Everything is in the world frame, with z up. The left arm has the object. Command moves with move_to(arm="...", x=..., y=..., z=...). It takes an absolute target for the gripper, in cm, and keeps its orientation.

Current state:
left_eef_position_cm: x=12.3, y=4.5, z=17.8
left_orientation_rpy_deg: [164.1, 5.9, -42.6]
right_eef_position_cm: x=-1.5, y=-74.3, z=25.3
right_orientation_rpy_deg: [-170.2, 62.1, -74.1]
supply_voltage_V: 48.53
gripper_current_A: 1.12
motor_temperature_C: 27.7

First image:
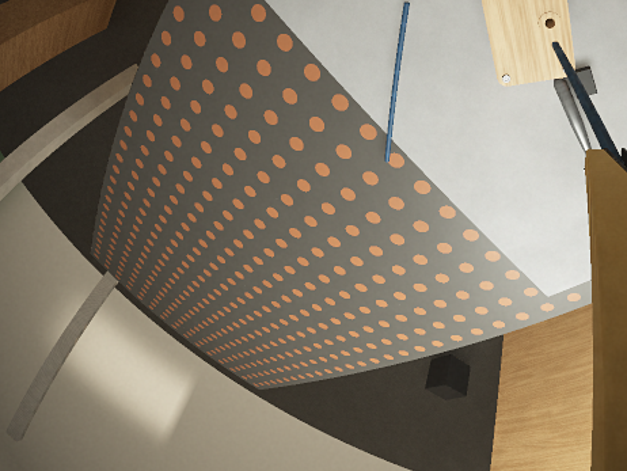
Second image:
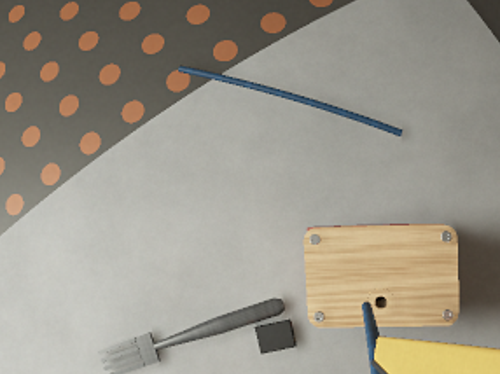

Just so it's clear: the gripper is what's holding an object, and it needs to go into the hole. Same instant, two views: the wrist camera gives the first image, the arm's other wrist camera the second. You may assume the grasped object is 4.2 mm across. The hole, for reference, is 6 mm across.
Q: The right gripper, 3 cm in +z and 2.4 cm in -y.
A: move_to(arm="right", x=-1.5, y=-76.7, z=28.3)
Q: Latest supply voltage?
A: 48.53 V
